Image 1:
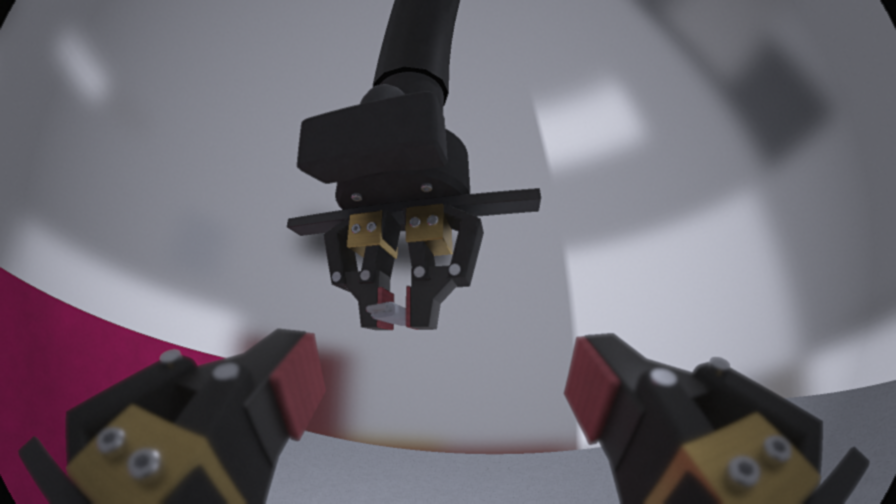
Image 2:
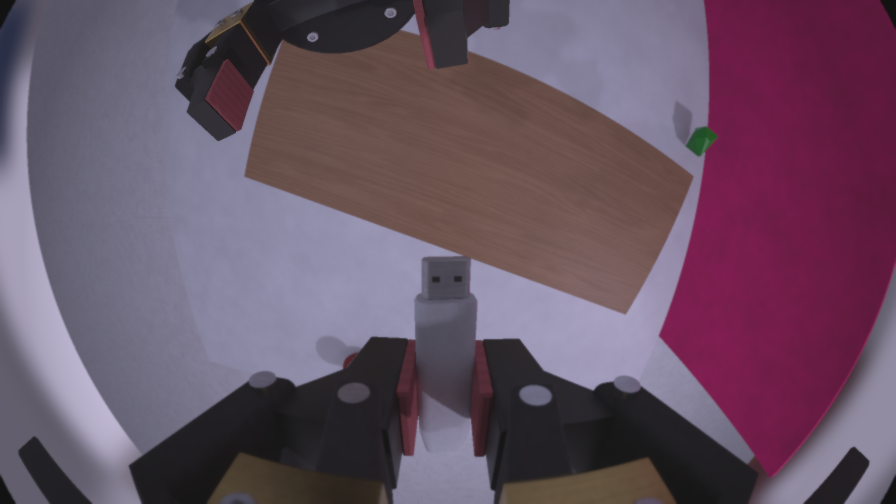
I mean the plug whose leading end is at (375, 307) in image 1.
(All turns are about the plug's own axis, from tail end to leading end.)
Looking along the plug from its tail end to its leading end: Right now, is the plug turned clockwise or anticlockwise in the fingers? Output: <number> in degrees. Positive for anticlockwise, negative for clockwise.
-7.3

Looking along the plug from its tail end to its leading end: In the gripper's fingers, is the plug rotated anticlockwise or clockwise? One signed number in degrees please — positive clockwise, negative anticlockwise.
7.3

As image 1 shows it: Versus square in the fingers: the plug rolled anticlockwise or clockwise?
anticlockwise
